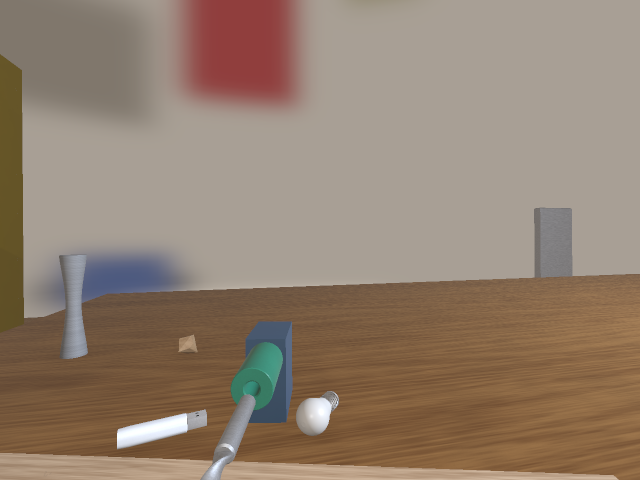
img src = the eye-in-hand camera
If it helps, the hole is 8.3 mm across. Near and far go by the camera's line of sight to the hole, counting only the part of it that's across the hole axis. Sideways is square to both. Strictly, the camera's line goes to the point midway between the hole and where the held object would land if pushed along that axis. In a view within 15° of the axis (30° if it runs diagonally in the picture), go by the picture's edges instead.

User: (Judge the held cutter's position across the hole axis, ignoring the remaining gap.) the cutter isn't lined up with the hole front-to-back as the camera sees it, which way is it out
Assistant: back, away from the camera
